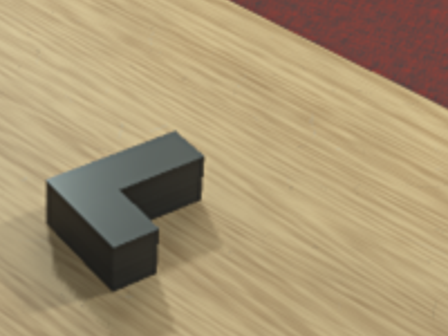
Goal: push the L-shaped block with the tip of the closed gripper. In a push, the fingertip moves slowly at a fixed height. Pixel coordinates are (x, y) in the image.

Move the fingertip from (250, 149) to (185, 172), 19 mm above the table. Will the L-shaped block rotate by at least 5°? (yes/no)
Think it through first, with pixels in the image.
In the image, it goes mostly left.
The center of mass is at (122, 205). Projected to the push's height, it's at (122, 195).
The push's line passes through the center of mass.
Pushing left, through the center of mass, slides it with almost no turn.
Answer: no
